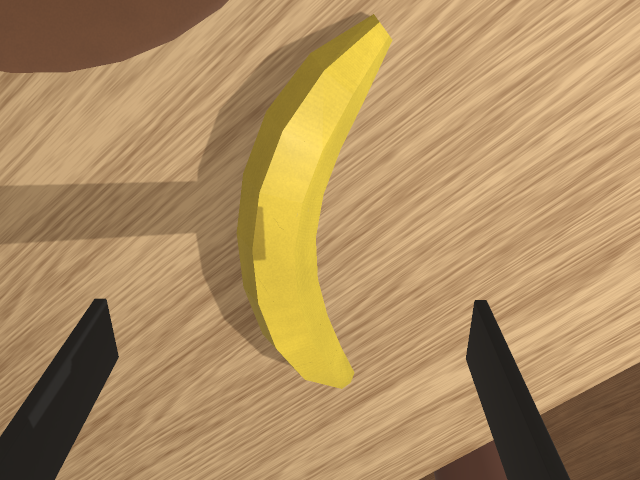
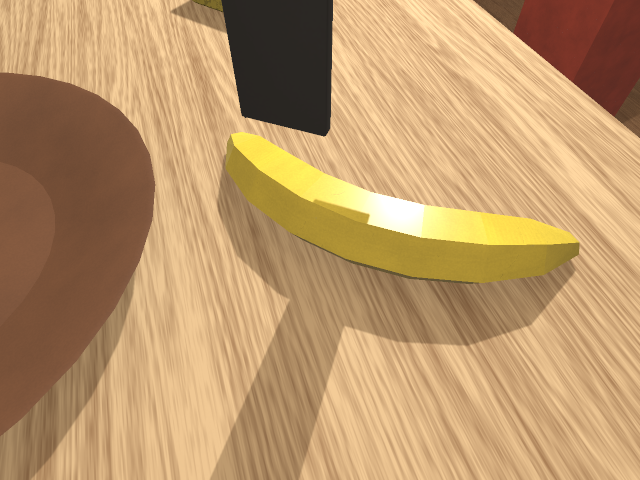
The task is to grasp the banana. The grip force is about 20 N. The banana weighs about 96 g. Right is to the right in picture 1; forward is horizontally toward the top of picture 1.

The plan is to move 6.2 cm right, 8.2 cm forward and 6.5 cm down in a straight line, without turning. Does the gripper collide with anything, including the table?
No.
